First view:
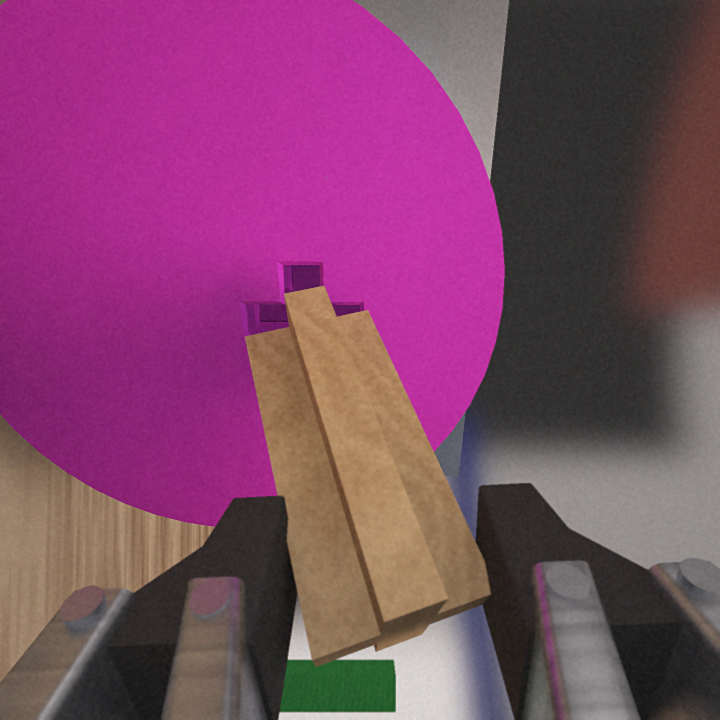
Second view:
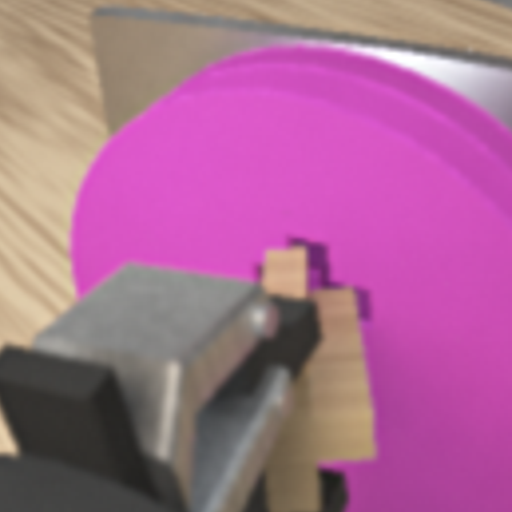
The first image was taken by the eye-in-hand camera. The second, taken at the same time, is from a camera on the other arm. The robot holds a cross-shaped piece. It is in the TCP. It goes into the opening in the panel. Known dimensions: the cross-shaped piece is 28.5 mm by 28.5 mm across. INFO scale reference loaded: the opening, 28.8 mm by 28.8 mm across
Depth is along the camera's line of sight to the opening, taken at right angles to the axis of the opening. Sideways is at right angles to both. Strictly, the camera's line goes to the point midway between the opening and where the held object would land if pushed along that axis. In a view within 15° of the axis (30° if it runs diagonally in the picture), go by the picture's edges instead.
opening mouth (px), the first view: x=303, y=322
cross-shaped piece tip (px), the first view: x=309, y=335
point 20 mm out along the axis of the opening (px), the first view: x=292, y=351
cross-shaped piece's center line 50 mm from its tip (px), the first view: x=379, y=548
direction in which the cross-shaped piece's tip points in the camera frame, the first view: [-0.30, -0.74, 0.60]
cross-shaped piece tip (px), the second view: x=290, y=310
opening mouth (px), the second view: x=311, y=294
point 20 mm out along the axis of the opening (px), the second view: x=270, y=346
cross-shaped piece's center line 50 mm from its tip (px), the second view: x=288, y=409
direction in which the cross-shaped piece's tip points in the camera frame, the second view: [-0.11, -0.35, 0.93]
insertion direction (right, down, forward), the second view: [0.37, -0.58, 0.73]
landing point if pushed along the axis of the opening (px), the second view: x=310, y=285
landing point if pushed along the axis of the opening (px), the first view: x=313, y=322

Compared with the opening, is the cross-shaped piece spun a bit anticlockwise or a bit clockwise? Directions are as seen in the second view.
anticlockwise

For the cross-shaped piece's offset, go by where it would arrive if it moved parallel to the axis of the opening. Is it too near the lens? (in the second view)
Yes

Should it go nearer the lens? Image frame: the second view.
No

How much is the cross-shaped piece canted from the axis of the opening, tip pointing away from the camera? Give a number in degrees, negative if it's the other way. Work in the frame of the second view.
31

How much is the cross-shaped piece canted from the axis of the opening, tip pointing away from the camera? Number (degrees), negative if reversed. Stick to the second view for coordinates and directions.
31

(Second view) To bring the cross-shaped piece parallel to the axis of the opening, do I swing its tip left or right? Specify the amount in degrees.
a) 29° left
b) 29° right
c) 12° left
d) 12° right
d

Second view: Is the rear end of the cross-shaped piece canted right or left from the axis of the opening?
right

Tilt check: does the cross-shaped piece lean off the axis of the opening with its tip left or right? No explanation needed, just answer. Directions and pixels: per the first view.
left

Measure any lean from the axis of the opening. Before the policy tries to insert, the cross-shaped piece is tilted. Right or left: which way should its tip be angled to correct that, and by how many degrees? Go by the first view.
Right, 26 degrees
